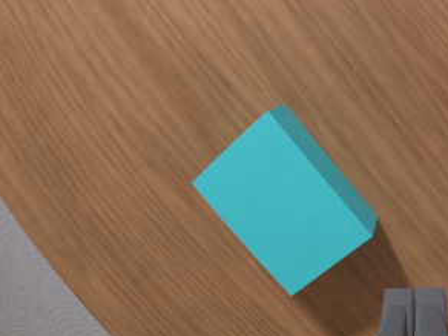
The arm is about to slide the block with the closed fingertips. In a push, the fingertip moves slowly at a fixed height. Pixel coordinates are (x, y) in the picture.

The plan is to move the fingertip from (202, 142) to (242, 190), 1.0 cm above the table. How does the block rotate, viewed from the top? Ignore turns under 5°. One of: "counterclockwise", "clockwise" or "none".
counterclockwise
